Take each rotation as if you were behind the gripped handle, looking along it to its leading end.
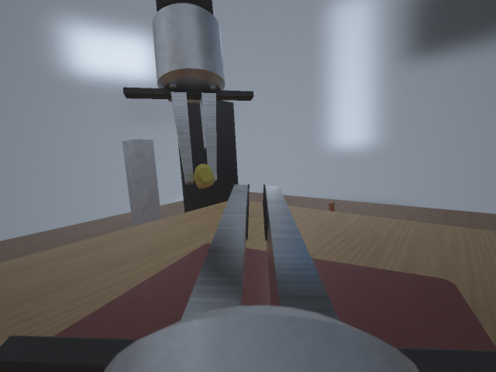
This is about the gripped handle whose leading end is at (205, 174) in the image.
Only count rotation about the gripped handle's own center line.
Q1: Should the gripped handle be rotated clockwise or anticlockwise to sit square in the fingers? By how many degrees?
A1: anticlockwise, 19°
